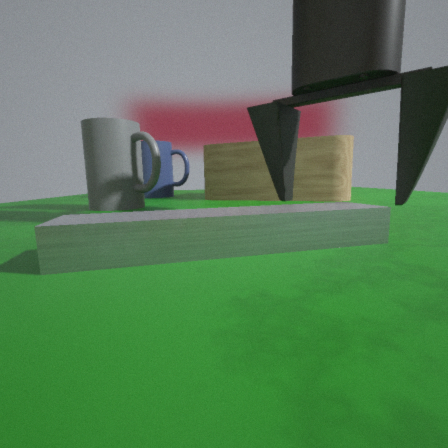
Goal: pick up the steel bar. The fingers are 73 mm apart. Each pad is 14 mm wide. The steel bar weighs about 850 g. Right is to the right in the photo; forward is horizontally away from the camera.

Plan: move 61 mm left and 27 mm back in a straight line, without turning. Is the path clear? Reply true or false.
false
